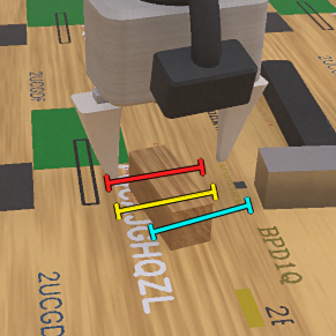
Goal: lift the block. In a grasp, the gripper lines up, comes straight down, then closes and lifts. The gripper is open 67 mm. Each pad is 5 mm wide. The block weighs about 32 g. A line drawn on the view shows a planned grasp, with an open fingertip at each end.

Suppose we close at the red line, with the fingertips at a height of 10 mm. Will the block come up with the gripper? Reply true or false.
true
